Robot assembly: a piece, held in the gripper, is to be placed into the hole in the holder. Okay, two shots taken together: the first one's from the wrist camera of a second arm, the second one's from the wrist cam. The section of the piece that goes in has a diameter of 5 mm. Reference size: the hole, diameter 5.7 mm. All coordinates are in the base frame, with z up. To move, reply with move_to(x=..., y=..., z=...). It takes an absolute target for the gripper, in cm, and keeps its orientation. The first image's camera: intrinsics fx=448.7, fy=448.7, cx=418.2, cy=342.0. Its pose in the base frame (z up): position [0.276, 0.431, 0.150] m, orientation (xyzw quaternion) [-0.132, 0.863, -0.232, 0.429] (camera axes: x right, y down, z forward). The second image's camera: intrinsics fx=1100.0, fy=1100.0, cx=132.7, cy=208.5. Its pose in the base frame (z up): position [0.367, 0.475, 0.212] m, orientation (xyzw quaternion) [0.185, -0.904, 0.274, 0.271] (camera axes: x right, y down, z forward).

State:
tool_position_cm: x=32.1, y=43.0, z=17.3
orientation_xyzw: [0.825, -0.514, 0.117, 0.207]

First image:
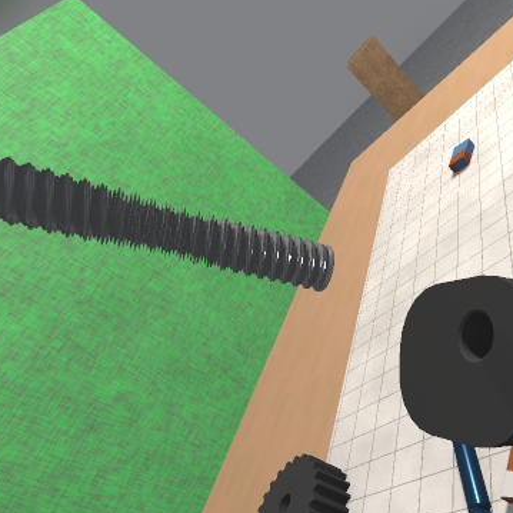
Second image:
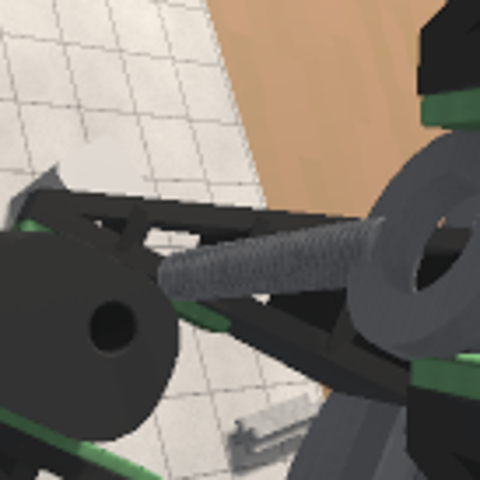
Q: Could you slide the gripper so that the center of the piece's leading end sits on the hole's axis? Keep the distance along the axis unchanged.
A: move_to(x=31.7, y=43.5, z=17.0)
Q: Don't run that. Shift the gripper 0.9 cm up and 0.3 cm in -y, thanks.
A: move_to(x=32.1, y=42.7, z=18.2)
